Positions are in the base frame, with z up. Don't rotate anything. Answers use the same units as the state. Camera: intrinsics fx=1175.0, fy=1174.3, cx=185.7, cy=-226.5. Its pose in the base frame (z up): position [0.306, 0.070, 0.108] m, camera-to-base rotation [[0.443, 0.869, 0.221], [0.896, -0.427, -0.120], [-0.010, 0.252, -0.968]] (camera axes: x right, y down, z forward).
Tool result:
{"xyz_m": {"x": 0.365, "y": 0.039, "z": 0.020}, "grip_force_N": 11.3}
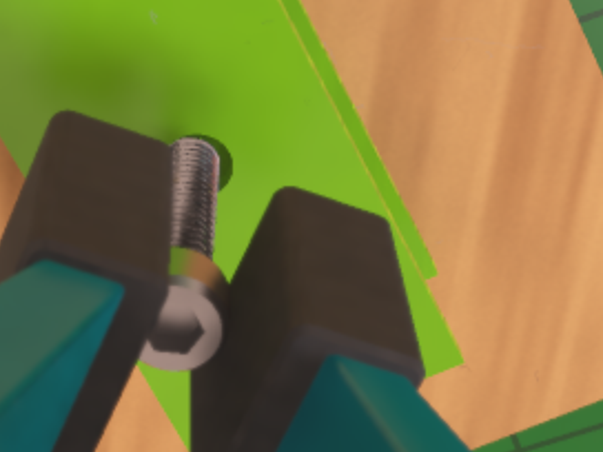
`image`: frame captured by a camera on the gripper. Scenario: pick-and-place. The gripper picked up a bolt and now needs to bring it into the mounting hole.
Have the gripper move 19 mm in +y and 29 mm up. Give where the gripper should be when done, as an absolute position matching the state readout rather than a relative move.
{"x": 0.365, "y": 0.058, "z": 0.049}
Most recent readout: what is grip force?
11.3 N
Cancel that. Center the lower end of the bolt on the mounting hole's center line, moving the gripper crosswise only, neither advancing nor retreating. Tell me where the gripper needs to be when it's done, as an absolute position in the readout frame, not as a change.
{"x": 0.366, "y": 0.039, "z": 0.020}
